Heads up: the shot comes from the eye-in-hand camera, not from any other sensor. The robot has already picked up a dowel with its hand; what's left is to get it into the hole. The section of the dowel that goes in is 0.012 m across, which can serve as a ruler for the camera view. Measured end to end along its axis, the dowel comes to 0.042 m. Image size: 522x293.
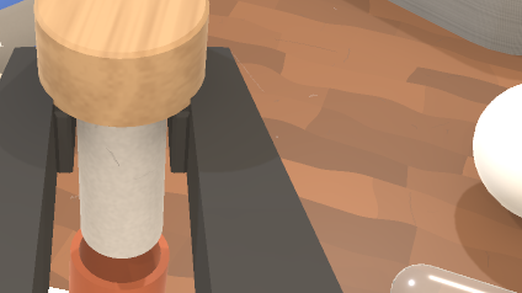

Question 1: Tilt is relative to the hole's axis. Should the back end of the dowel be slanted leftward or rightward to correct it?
It should be slanted rightward.
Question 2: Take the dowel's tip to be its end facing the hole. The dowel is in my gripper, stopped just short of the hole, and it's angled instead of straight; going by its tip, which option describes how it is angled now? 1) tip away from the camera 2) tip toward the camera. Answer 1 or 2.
1
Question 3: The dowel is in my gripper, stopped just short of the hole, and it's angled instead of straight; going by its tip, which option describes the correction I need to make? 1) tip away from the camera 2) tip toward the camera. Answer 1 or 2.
2
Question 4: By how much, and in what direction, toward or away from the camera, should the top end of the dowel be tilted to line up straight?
6° away from the camera
